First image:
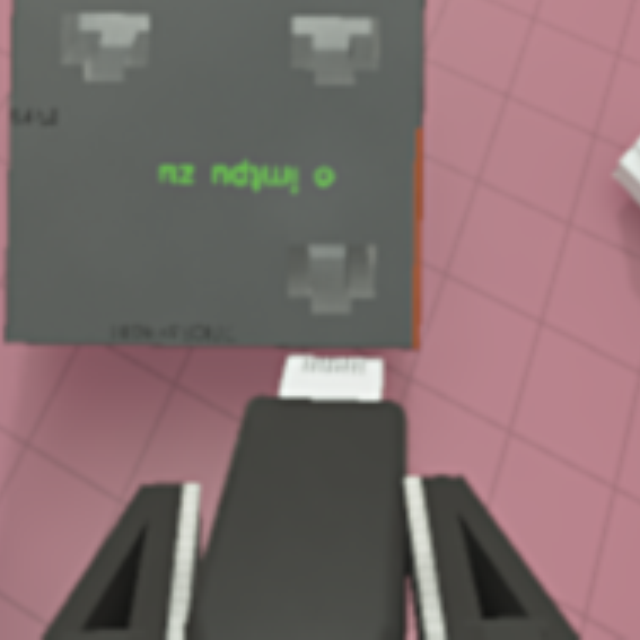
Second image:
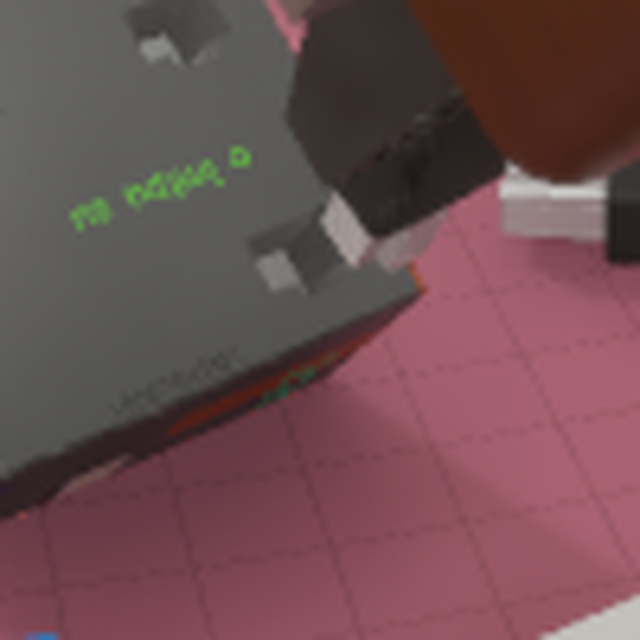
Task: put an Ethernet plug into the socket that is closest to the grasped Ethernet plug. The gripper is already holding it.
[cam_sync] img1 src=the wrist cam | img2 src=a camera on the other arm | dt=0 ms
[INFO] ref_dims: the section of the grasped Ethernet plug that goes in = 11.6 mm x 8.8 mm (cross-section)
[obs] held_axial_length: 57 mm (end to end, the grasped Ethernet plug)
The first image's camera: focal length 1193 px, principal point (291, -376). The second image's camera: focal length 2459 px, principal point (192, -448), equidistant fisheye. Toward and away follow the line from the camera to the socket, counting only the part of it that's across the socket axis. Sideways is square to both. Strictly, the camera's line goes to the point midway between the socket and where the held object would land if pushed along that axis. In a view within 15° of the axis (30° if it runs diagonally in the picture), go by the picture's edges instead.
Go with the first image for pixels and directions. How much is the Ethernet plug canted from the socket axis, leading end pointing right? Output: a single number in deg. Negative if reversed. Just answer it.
6.2
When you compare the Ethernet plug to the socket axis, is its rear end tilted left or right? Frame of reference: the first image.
Left
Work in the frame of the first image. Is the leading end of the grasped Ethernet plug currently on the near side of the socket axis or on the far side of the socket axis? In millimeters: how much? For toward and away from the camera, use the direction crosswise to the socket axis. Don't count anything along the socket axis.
5 mm to the far side
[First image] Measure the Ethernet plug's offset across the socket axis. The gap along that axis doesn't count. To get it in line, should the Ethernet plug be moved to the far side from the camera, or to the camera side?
To the camera side, 5 mm.
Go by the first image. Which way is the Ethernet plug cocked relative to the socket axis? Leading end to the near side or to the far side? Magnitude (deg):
7.1° to the far side
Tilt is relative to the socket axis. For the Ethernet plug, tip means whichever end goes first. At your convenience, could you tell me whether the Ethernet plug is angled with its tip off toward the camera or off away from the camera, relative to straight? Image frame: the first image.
Away
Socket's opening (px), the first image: (331, 271)
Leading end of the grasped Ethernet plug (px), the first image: (335, 386)
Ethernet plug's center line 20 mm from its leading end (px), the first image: (322, 479)
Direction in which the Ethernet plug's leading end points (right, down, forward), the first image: [0.11, 0.13, 0.99]
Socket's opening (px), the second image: (300, 247)
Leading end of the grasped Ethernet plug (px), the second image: (378, 224)
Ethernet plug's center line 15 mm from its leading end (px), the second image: (411, 165)
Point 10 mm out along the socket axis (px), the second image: (331, 216)
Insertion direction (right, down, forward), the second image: [-0.32, 0.59, 0.74]
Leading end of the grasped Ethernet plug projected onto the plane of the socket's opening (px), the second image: (318, 281)
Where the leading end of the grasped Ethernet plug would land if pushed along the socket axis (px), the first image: (329, 304)
